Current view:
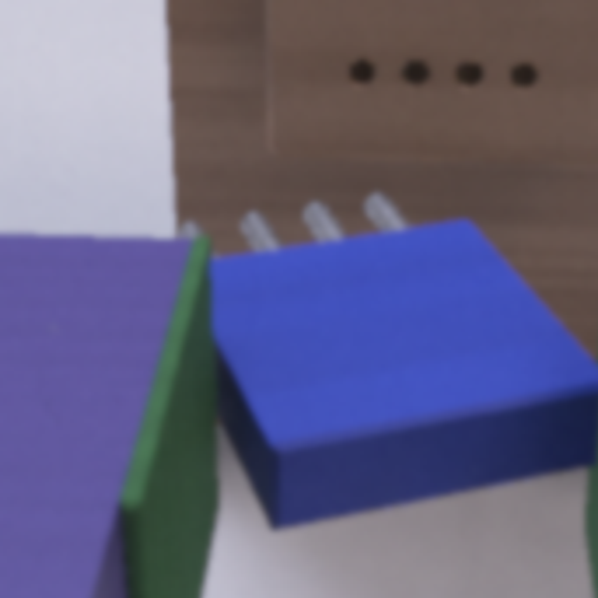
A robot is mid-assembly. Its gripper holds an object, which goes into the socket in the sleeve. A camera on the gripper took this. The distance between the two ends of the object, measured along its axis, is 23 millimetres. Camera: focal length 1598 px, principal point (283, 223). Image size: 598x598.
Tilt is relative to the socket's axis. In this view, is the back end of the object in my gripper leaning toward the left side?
No

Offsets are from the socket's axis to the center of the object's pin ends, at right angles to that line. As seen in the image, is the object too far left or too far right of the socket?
Too far left

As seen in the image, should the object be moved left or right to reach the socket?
Right

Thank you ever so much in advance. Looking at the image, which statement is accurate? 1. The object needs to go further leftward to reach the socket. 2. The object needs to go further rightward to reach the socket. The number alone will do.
2
